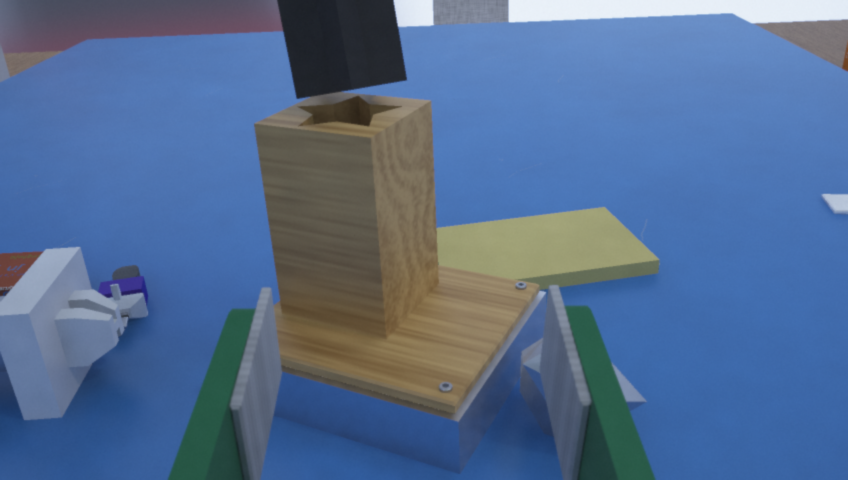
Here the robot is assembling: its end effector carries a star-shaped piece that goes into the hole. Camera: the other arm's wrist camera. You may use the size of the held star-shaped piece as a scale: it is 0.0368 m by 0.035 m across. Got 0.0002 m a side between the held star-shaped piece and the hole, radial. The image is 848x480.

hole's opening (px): (345, 111)
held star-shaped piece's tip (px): (352, 89)
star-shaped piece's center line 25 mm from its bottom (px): (338, 13)
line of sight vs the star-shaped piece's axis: 90°
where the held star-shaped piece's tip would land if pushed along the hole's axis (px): (353, 106)

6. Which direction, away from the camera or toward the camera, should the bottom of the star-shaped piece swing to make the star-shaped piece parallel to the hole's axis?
away

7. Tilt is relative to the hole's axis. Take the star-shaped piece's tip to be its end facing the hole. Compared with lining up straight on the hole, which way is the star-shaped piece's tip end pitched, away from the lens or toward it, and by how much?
Toward the lens, 14°

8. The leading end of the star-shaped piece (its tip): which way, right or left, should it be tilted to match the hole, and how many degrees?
Left, 5°

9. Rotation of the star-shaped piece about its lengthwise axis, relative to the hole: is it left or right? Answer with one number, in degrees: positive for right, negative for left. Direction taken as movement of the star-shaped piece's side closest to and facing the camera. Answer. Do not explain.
-21

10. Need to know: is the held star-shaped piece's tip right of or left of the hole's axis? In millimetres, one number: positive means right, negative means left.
3.0

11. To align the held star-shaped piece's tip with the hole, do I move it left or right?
left

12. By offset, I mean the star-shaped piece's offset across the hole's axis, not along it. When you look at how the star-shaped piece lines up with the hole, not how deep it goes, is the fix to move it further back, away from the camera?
No
